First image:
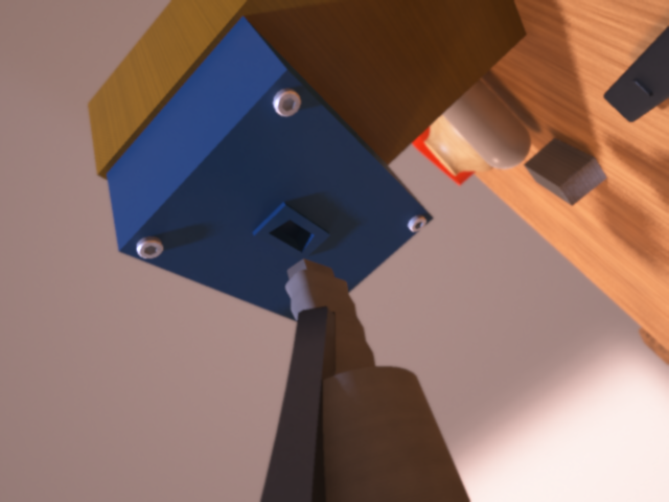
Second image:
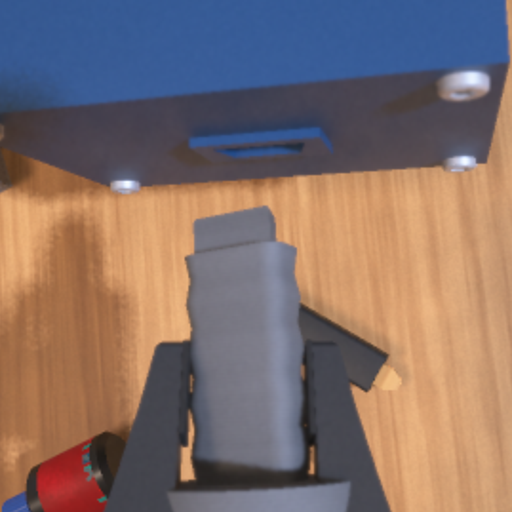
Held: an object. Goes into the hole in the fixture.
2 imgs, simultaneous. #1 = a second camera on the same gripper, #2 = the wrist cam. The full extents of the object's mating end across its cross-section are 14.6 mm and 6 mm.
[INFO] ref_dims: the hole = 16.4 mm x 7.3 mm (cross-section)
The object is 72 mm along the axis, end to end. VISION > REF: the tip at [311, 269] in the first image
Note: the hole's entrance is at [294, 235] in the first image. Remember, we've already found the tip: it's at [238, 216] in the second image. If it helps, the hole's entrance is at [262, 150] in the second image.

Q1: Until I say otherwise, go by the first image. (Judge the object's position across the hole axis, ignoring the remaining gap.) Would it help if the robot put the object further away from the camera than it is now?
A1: No

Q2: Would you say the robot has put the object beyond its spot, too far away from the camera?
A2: Yes

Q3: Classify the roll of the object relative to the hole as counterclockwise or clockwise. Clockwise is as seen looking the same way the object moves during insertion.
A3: Counterclockwise

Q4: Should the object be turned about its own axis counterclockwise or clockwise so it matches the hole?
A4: Clockwise

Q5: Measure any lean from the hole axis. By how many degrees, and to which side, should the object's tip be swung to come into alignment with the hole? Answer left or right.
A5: 8 degrees, left

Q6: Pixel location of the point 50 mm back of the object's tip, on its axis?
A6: [363, 429]

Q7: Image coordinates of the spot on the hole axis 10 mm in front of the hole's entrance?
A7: [305, 257]

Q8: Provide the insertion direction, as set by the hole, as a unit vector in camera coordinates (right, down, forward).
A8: [-0.40, -0.66, 0.64]

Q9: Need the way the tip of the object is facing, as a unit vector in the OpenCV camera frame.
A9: [-0.27, -0.71, 0.65]

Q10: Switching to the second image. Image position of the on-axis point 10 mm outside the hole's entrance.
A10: [264, 207]

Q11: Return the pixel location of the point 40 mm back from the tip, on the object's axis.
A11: [250, 460]

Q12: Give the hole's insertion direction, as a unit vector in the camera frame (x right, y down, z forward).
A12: [-0.02, -0.99, 0.13]

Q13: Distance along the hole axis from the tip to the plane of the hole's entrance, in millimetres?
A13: 11.5 mm

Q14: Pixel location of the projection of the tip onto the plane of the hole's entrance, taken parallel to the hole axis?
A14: [237, 150]

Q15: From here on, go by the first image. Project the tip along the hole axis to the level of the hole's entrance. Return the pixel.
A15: [298, 244]

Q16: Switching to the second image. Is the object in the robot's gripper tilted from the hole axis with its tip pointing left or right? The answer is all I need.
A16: Left
